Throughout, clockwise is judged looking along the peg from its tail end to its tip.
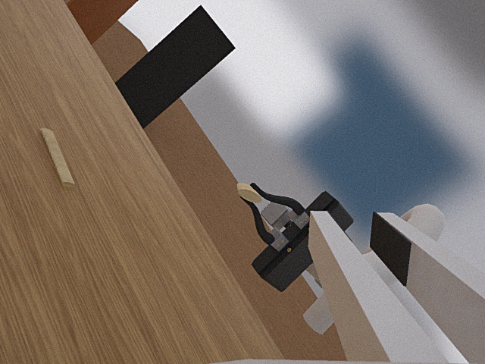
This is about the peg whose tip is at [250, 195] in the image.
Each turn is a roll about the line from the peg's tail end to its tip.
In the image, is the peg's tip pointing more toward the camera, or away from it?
Toward
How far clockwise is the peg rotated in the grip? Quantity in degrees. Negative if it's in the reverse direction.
+21
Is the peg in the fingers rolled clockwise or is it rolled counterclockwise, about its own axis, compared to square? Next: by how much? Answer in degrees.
21 degrees clockwise
